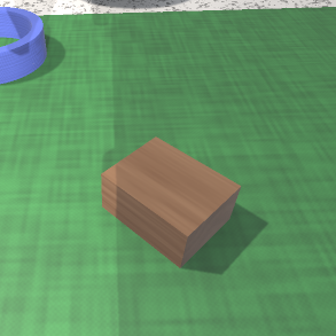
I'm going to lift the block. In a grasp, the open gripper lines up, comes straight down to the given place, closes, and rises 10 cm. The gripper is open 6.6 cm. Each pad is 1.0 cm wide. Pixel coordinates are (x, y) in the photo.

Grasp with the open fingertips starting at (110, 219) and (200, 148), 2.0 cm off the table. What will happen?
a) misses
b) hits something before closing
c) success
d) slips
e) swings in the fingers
c
